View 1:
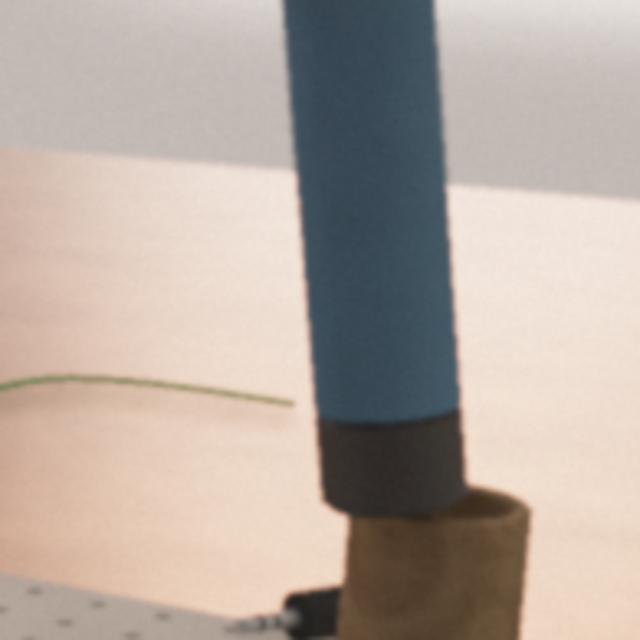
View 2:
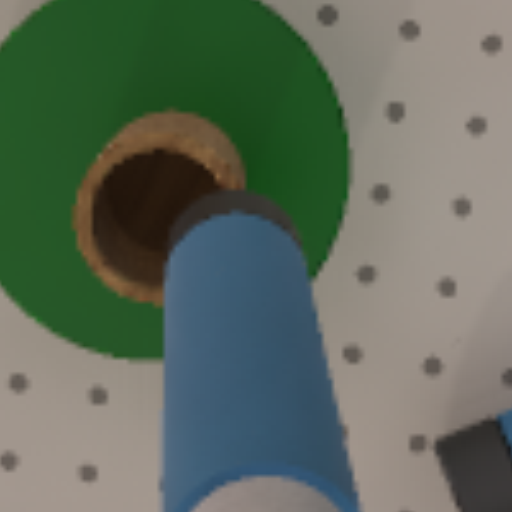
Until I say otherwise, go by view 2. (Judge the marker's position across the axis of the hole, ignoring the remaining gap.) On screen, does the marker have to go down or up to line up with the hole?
Up

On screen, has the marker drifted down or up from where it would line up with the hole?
Down

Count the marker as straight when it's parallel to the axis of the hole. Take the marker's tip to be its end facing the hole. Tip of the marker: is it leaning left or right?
Left.

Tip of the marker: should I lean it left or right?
Right.

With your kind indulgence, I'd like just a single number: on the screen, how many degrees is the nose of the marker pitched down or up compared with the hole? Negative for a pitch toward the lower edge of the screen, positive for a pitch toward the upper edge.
+8°

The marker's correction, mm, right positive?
-10.1 mm

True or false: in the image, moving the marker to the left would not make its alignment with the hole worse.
True
